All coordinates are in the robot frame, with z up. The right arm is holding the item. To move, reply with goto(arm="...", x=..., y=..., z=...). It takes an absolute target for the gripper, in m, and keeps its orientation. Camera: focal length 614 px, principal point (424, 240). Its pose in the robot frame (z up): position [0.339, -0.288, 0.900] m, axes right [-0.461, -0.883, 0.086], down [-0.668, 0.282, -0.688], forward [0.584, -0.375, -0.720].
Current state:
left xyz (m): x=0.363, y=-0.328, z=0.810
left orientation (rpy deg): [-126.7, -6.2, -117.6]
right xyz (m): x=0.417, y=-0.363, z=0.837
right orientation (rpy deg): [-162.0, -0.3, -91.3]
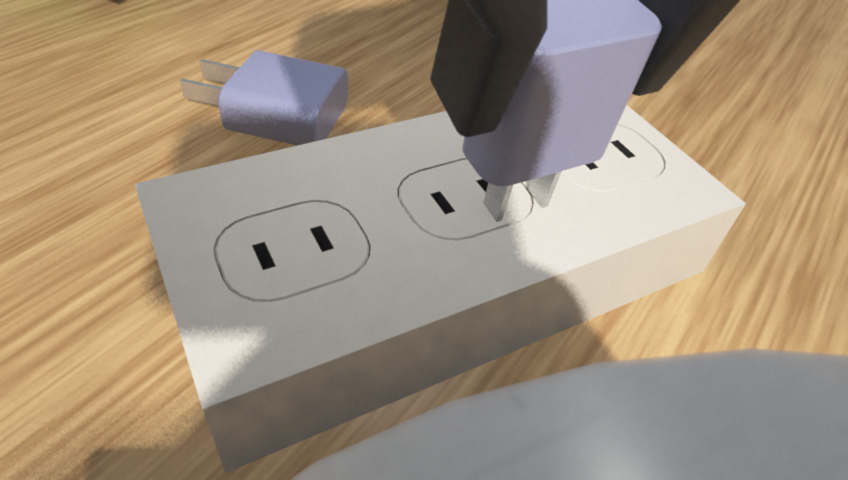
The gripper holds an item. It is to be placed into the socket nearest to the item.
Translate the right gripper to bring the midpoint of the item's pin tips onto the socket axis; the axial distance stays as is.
goto(arm="right", x=0.425, y=-0.354, z=0.837)
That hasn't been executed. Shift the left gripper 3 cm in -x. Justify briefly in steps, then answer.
Now at x=0.363, y=-0.328, z=0.810
Move by x=-0.030, y=0.000, z=0.000
x: 0.363 - 0.030 = 0.333
y: -0.328 + 0.000 = -0.328
z: 0.810 + 0.000 = 0.810
Final answer: goto(arm="left", x=0.333, y=-0.328, z=0.810)
